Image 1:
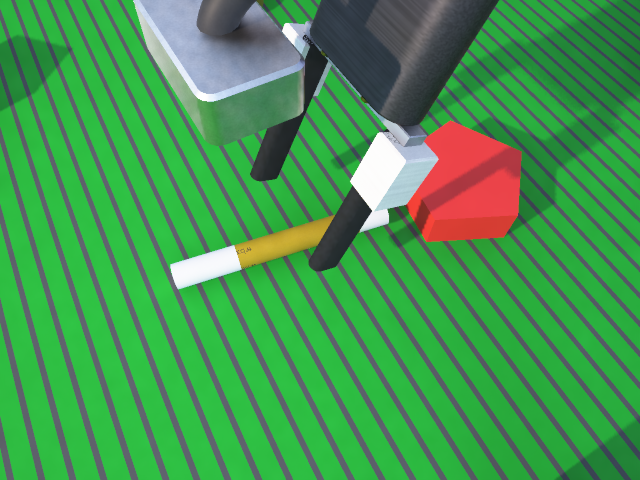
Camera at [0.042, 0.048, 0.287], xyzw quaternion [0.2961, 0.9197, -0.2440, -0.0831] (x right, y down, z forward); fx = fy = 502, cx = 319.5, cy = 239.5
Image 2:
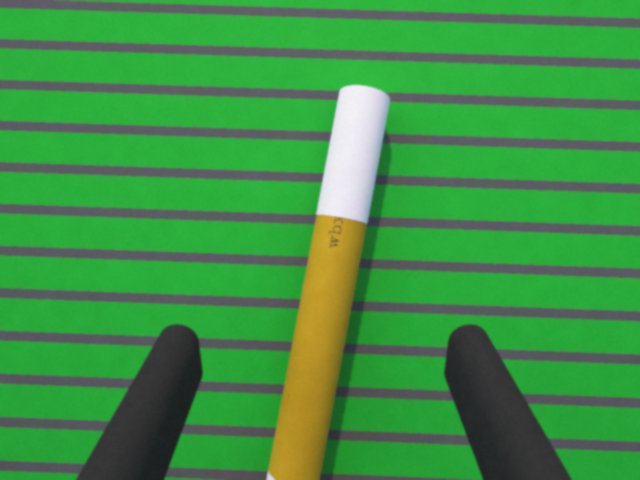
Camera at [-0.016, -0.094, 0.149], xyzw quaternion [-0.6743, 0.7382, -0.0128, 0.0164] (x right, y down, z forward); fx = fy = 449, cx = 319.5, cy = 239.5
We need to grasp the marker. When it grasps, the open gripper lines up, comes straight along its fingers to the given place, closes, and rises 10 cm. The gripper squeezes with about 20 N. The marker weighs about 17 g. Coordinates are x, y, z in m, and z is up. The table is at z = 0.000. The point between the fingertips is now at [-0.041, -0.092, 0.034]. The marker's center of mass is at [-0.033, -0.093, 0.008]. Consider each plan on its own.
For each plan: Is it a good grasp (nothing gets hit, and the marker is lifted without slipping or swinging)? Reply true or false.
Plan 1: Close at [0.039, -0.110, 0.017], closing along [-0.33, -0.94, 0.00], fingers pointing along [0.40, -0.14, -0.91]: false
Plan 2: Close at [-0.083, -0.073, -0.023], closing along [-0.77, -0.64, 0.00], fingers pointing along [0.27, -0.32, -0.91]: false
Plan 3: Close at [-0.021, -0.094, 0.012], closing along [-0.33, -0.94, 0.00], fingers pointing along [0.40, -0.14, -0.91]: true
